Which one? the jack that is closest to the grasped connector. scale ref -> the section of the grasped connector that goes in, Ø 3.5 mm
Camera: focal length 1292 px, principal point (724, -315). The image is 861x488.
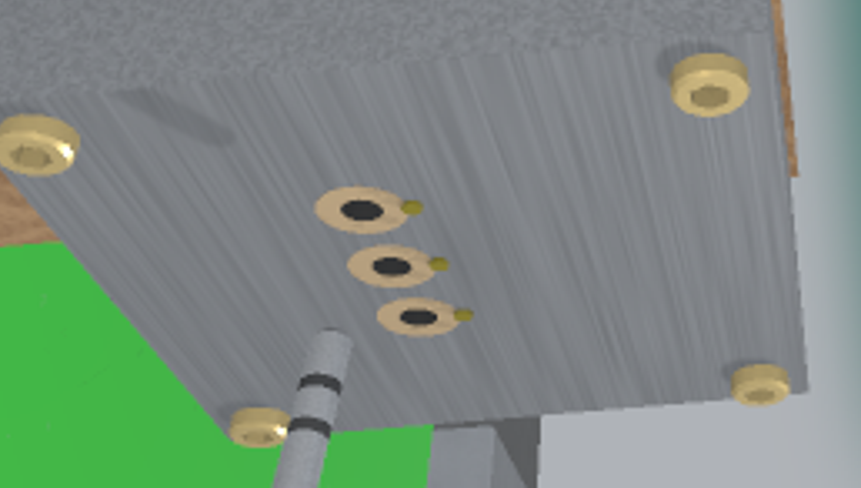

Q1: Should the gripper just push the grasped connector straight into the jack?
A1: Not yet. Swing the grasped connector's rear end 4° right and 4° farther from the camera, pivoting on its tip. Move the grasped connector 0.5 mm right. Then slide it straight in.
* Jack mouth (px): (362, 210)
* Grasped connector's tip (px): (333, 335)
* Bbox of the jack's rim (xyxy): [340, 199, 383, 220]
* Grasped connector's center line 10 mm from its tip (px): (302, 456)
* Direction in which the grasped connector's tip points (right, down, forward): [0.00, -0.57, 0.82]
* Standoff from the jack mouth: 11.6 mm
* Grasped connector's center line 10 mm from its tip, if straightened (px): (310, 461)
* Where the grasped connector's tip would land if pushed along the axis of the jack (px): (356, 208)
